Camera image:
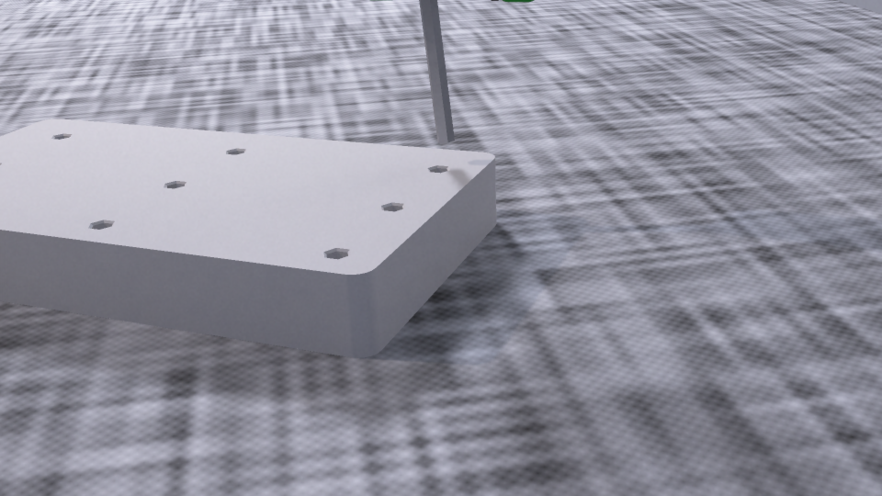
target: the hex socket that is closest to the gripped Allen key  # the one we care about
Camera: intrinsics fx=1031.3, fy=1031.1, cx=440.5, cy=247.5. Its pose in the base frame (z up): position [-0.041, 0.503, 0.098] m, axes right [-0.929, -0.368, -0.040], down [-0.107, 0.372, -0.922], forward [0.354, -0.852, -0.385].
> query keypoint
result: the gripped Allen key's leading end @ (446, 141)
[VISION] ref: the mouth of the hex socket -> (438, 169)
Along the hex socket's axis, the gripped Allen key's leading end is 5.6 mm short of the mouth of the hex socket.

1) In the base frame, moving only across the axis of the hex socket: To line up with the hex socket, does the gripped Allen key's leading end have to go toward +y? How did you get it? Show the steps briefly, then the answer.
Move to the right ≈ -2.1 mm, along [-0.93, -0.38, 0.00]
Move further from the camera ≈ -4.7 mm, along [0.38, -0.93, 0.00]
y: -2.1 × -0.38 + -4.7 × -0.93 = 5.2 mm
Answer: Yes

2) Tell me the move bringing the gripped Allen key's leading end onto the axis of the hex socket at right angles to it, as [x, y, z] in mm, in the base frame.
[0.2, 5.1, 0.0]

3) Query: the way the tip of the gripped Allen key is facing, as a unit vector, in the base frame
[-0.08, -0.02, -1.00]

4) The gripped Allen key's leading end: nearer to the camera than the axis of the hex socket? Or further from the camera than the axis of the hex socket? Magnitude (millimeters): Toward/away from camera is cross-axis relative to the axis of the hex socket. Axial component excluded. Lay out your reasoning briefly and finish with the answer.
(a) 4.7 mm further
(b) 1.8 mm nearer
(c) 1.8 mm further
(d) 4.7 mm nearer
Tip at (446, 141), hex socket at (438, 169)
Gap along the axis ≈ 5.6 mm
Pushed straight in, it lands at (447, 162)
Its miss has a component of 5.9 px further from the camera
Scale that way ≈ 1.25 px/mm
Offset = 5.9 / 1.25 = 4.7 mm
Answer: a

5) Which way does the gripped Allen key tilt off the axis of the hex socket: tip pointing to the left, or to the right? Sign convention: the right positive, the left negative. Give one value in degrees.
+5

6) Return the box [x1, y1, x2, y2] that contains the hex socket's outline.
[429, 166, 448, 172]

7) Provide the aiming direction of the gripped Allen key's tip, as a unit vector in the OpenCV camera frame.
[0.12, 0.92, 0.37]

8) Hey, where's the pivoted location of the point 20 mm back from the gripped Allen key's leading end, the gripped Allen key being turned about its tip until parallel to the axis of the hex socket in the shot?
(443, 62)

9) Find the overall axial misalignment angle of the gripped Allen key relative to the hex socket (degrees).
5°
